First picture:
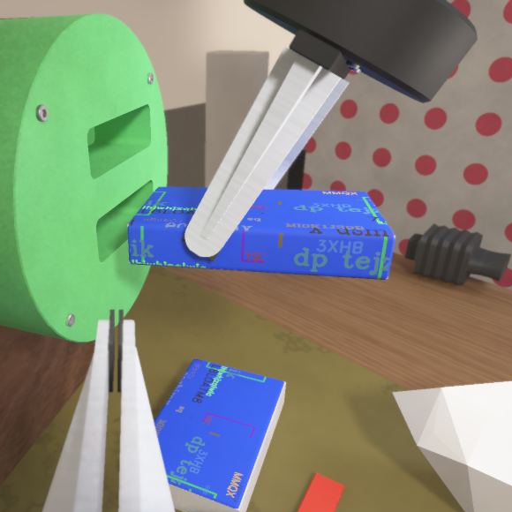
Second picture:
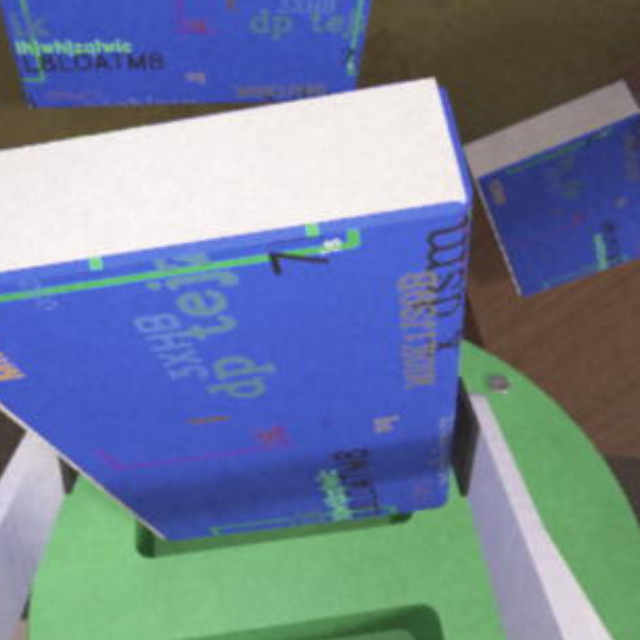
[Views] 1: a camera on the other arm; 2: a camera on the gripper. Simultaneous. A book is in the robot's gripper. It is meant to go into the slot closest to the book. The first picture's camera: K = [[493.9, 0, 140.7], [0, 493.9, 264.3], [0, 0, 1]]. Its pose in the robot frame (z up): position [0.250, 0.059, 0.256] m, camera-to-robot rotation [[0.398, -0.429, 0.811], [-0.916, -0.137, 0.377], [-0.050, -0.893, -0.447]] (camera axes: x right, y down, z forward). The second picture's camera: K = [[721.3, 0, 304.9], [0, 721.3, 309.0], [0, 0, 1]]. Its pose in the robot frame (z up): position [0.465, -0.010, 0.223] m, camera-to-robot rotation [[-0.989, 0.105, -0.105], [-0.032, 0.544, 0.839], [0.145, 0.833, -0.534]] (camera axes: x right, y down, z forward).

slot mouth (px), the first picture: [128, 217]
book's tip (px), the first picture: [144, 221]
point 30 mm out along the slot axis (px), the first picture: [185, 224]
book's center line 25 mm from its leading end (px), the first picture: [196, 223]
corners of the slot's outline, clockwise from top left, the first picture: [95, 221], [152, 178], [154, 214], [99, 265]
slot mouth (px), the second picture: [273, 496]
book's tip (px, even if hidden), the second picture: [300, 483]
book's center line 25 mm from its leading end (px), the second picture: [282, 443]
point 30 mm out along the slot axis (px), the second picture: [272, 449]
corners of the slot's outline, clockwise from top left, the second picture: [133, 471], [398, 438], [417, 521], [135, 560]
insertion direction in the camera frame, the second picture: [-0.03, 0.54, 0.84]
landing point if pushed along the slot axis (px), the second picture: [299, 499]
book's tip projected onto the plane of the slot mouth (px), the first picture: [123, 219]

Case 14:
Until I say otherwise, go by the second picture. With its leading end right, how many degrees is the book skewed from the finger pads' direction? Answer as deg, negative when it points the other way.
+10

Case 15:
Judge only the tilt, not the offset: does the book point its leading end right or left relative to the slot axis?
right

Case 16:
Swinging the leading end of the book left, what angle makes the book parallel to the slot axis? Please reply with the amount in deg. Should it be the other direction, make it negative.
+10

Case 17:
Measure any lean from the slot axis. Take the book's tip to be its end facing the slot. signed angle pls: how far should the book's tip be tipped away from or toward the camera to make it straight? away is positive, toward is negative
-2°

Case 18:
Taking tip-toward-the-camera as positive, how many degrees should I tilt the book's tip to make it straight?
2 degrees

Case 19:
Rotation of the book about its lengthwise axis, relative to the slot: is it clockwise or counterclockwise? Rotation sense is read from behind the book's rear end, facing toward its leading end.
clockwise

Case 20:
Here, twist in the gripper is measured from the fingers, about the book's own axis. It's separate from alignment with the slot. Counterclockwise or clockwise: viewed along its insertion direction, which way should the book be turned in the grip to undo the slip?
It should be turned clockwise in the grip.

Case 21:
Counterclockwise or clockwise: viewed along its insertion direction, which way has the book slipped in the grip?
It has slipped counterclockwise in the grip.

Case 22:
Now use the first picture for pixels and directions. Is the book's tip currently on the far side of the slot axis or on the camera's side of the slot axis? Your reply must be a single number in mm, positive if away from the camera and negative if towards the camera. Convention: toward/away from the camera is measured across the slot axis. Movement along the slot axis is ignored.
-6.2

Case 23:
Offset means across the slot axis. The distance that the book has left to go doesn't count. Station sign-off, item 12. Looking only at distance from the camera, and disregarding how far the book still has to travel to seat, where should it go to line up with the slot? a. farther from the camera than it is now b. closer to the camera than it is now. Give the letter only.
a
